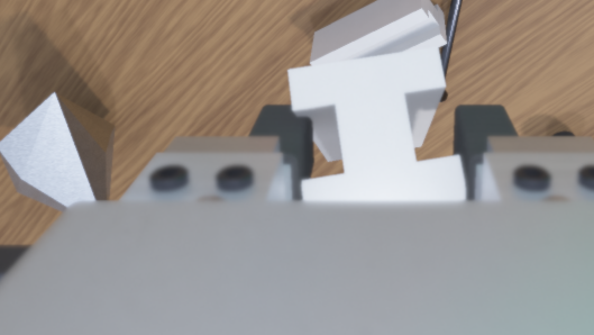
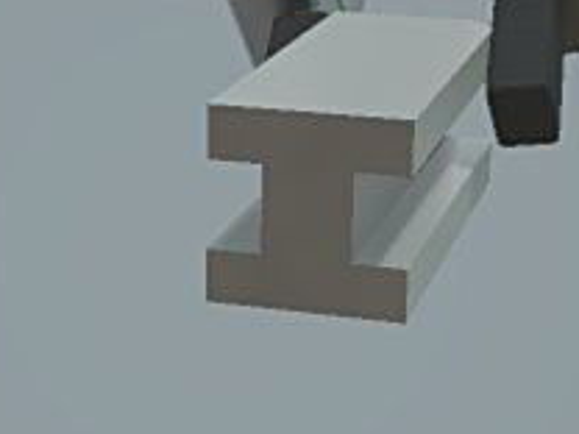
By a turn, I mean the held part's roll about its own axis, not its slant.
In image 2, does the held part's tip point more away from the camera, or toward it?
toward
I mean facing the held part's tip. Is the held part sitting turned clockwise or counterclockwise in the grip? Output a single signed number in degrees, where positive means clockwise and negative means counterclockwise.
9
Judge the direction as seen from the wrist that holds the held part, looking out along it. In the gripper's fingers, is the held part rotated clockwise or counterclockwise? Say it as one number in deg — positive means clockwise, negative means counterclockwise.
-9
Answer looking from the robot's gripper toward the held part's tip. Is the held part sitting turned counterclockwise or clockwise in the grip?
counterclockwise
